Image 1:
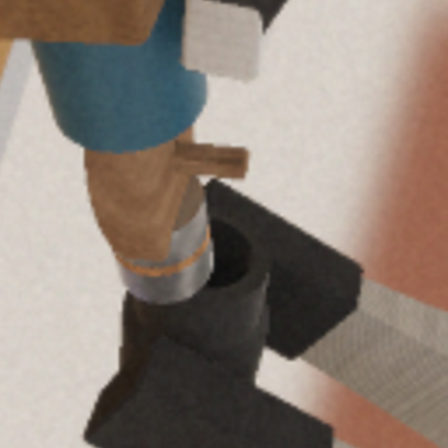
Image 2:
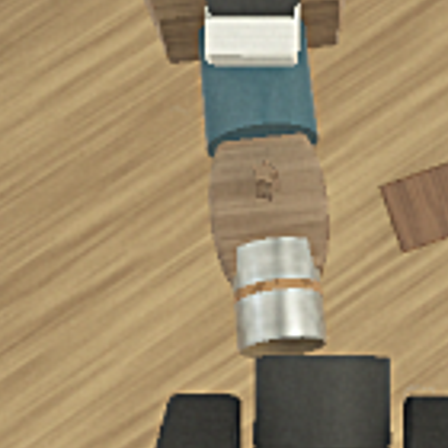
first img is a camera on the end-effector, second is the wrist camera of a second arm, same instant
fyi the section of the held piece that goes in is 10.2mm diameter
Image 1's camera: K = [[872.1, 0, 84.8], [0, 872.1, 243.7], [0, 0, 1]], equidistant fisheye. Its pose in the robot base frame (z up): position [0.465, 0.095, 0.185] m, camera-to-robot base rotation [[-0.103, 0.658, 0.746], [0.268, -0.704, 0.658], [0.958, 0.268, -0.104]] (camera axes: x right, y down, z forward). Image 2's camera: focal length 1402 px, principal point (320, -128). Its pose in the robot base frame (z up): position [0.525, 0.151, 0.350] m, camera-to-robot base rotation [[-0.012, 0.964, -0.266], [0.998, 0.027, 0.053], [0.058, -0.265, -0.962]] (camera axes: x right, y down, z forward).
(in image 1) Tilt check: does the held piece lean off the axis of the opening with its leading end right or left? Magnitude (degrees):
10.6° right
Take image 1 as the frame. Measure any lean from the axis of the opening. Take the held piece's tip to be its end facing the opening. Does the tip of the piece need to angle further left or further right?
Further left
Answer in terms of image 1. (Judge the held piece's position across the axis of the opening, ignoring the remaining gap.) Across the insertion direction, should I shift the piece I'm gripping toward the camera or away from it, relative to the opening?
I should shift it away from the camera.
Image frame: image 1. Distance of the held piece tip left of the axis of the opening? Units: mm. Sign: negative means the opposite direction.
+4.0
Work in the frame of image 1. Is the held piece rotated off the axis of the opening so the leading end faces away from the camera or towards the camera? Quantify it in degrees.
5.4° away
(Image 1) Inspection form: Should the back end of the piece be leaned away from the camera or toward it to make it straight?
The back end should be leaned 5.4° away from the camera.
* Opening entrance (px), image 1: (205, 252)
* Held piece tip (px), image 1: (166, 266)
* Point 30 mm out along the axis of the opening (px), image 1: (236, 18)
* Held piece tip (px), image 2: (282, 348)
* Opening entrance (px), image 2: (322, 357)
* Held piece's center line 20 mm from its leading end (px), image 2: (265, 176)
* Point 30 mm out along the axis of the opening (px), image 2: (323, 87)
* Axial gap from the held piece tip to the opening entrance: 1.1 mm
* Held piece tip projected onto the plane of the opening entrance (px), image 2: (282, 359)
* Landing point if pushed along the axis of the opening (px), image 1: (165, 273)
